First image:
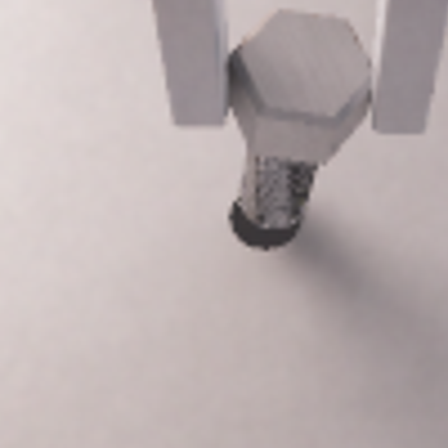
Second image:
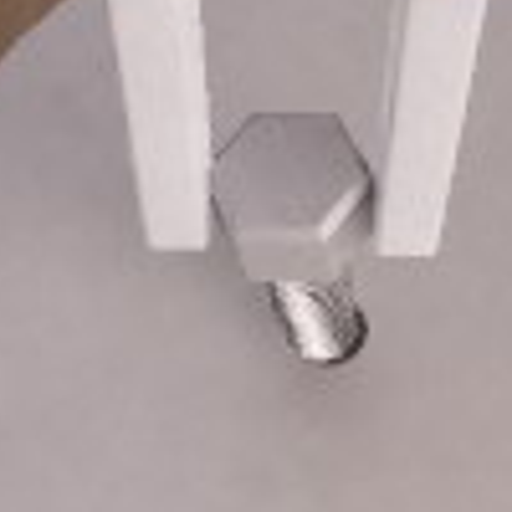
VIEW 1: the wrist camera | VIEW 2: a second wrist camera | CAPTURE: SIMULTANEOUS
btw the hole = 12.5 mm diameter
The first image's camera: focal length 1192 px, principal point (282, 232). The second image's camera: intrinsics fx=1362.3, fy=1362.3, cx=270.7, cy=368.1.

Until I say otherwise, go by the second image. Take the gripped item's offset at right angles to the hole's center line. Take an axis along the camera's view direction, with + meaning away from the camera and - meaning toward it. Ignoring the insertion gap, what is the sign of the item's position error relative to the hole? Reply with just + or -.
-
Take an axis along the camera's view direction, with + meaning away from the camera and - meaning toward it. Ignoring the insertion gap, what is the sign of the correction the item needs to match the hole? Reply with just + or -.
+
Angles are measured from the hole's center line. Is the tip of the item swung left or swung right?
It's swung right.
